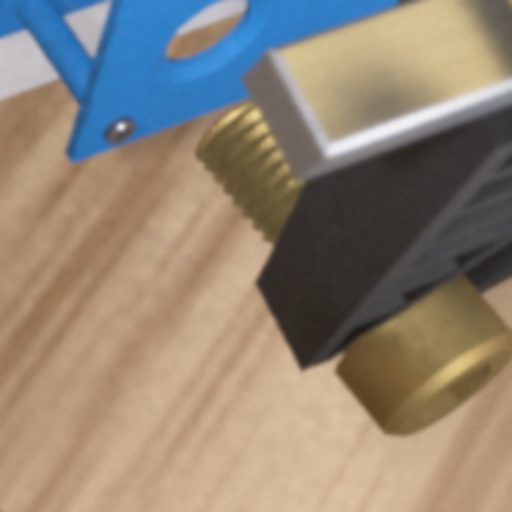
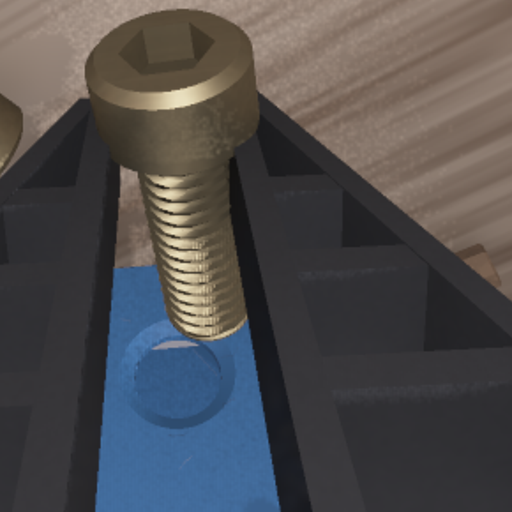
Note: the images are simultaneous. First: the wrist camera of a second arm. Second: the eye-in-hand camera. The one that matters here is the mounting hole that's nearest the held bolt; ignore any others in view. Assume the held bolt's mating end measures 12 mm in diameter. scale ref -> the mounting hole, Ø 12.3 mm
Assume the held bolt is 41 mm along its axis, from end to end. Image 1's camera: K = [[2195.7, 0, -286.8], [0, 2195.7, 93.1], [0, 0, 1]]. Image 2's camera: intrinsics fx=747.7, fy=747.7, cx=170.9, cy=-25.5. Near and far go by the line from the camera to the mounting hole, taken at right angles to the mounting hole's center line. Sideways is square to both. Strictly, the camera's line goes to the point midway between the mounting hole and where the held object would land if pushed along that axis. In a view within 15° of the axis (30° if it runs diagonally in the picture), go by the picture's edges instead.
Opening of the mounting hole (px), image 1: (213, 38)
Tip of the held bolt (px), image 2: (209, 304)
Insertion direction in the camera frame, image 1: [-0.42, -0.74, 0.52]
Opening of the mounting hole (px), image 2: (177, 370)
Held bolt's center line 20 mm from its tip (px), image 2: (191, 193)
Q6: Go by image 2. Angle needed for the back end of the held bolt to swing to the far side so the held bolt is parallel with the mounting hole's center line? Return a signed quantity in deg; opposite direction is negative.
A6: -2
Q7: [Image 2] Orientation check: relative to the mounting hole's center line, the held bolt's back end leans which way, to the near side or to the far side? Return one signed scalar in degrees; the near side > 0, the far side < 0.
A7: -2
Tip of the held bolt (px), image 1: (232, 127)
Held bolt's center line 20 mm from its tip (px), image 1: (336, 250)
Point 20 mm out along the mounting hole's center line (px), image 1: (303, 158)
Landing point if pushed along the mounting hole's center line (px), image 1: (179, 55)
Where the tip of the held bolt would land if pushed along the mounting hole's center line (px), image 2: (210, 360)
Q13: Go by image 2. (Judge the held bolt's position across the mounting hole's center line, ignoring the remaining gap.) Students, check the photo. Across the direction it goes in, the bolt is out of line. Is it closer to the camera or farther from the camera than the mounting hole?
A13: Farther
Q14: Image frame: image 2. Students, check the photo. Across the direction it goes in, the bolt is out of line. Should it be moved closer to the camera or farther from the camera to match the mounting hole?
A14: Closer
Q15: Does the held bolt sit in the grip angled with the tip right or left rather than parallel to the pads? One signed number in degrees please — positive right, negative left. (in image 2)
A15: +6
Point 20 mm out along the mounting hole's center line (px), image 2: (172, 273)
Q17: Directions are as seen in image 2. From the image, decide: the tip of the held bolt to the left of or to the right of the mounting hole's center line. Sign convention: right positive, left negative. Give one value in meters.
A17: +0.0047
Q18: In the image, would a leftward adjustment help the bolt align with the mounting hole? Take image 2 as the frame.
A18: Yes
